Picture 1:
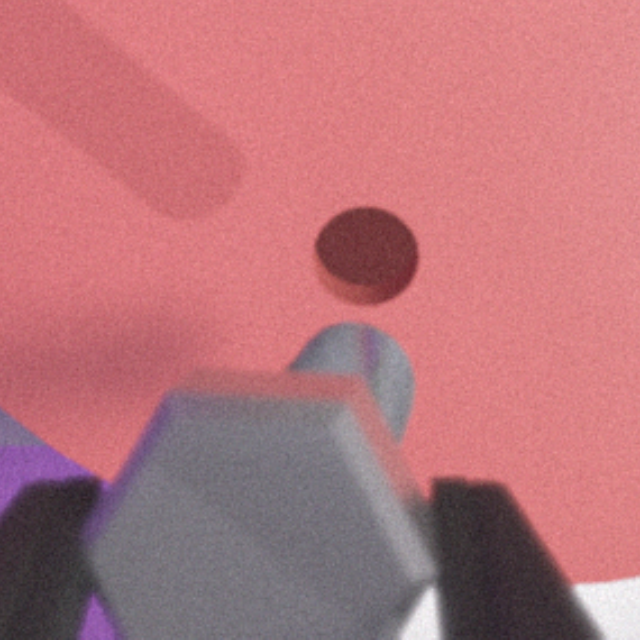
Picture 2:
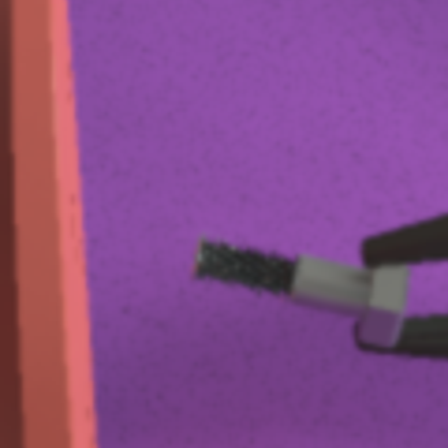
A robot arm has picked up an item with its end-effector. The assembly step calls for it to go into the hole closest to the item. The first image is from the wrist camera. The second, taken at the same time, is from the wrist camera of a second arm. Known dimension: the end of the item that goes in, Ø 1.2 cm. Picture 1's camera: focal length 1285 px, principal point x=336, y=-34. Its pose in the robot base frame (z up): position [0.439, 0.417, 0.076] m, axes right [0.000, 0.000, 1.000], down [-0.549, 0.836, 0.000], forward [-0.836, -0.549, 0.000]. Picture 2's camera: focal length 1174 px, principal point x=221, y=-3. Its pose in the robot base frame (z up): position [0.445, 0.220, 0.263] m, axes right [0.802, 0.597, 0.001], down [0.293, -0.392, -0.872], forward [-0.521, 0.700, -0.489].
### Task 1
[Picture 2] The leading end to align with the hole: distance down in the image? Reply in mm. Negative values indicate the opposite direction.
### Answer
-0.3
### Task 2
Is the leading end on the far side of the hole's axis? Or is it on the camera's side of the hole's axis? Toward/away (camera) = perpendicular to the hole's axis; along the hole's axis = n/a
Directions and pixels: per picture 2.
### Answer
far side
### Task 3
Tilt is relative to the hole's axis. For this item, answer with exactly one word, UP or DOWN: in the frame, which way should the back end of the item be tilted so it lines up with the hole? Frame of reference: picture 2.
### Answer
UP
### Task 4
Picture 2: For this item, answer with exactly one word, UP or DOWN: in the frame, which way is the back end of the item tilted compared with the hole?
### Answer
DOWN
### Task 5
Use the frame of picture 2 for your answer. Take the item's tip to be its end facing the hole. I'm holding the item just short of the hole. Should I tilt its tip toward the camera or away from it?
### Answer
Toward the camera.
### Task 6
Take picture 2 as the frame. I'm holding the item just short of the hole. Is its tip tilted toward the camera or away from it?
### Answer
Away from the camera.
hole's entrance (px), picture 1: x=365, y=256
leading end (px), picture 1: x=355, y=383
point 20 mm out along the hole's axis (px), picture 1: x=370, y=340
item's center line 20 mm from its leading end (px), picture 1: x=322, y=439
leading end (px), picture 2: x=196, y=256
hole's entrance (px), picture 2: x=82, y=265
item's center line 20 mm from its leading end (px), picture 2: x=280, y=275
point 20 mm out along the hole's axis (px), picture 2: x=170, y=257
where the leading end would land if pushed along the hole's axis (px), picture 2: x=82, y=266
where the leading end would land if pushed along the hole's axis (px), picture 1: x=351, y=267
